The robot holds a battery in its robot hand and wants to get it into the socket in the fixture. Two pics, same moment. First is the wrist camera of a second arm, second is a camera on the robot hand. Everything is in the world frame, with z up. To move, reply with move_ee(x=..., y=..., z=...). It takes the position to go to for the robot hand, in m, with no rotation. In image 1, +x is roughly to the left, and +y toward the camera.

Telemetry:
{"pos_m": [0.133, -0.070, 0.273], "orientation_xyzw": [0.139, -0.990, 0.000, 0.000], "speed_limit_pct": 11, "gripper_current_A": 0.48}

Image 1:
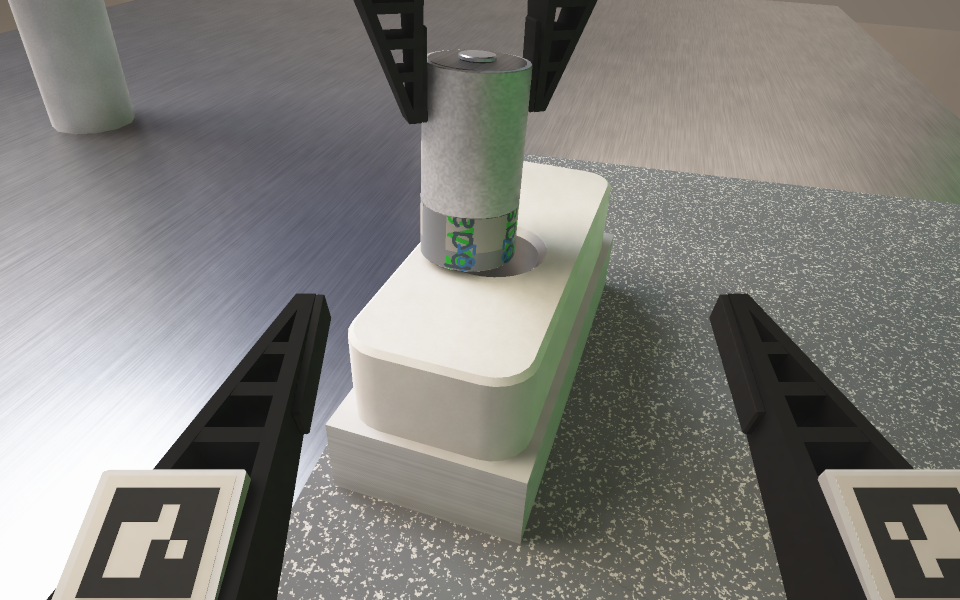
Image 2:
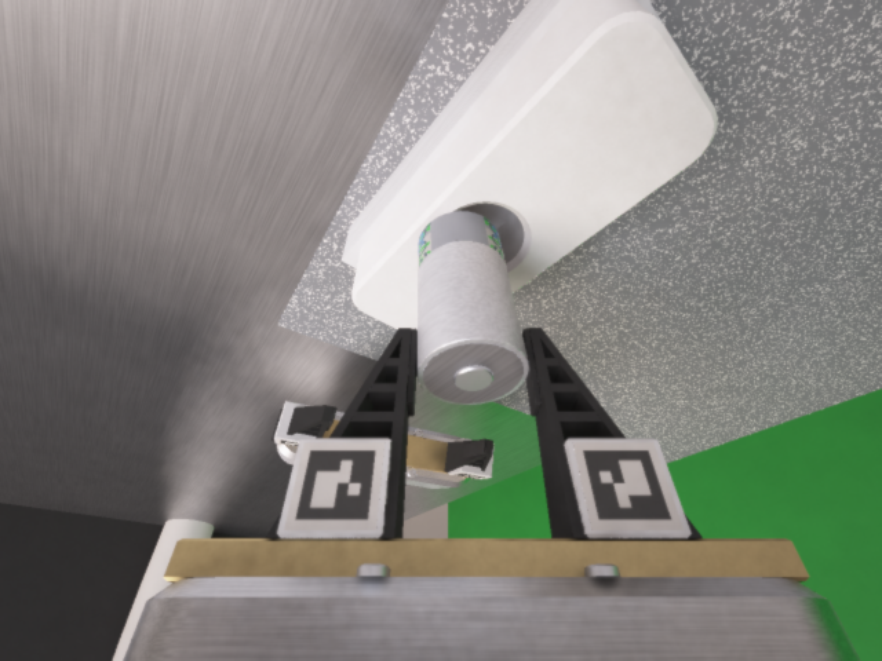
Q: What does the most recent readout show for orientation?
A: [0.139, -0.990, 0.000, 0.000]

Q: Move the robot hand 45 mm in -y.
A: move_ee(x=0.133, y=-0.115, z=0.273)

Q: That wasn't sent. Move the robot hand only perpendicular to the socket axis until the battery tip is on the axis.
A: move_ee(x=0.126, y=-0.073, z=0.273)
